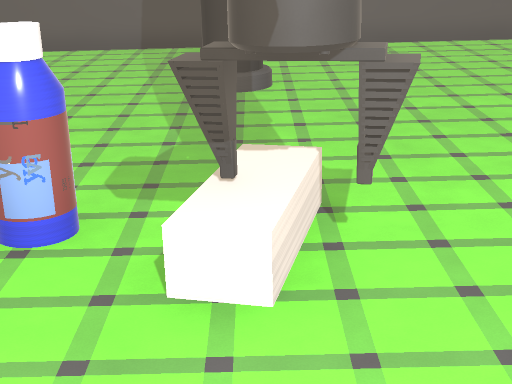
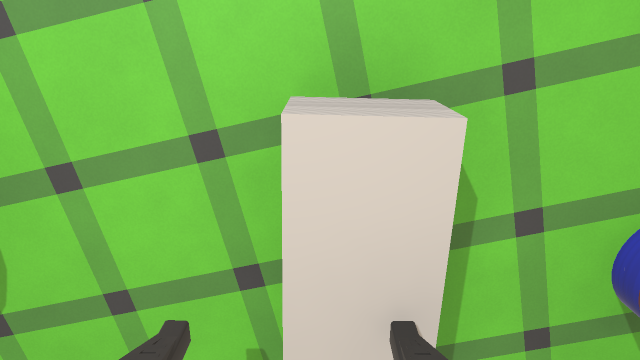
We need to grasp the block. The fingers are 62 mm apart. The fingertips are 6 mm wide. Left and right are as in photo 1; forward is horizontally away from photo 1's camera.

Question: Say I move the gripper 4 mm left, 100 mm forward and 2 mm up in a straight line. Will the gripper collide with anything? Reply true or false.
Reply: false
